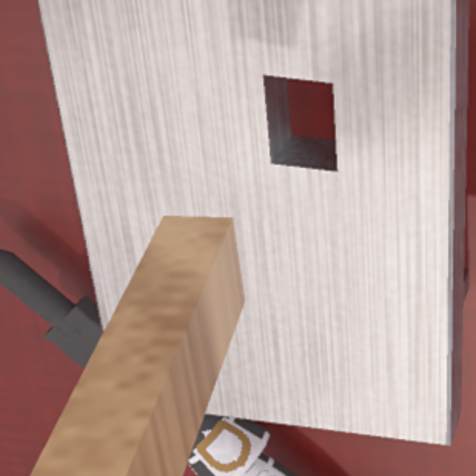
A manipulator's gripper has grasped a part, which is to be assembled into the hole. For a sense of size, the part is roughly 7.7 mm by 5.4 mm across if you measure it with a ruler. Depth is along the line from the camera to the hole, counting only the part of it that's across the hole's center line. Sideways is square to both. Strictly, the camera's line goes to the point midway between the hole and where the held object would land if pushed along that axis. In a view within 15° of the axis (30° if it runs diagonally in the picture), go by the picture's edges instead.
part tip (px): (205,258)
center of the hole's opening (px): (301,124)
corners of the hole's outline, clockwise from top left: (262,74), (333,82), (337,172), (270,164)
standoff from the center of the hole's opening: 20.0 mm
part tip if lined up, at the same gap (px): (225,228)
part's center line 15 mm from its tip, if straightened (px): (128,364)
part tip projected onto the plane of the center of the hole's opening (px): (283,151)
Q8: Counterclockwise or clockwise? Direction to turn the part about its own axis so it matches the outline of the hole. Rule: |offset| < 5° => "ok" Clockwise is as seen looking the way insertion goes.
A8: ok
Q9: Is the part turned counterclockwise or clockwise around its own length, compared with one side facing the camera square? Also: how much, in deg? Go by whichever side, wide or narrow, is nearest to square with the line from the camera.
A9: counterclockwise, 26.8°
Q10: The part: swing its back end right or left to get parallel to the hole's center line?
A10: left
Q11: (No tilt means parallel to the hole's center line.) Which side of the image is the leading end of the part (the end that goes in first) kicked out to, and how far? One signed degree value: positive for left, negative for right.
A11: 6.7°
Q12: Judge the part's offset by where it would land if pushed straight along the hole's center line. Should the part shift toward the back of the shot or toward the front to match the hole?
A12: Toward the front
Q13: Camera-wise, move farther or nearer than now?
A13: Nearer
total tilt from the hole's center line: 8.1°
